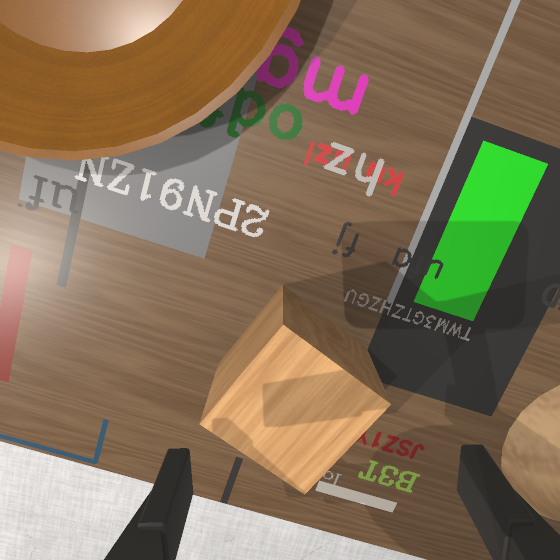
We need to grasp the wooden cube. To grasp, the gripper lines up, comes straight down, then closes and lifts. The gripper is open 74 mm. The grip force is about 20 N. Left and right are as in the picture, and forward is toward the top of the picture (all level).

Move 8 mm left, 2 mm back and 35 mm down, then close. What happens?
It's held firmly, and lifts cleanly.
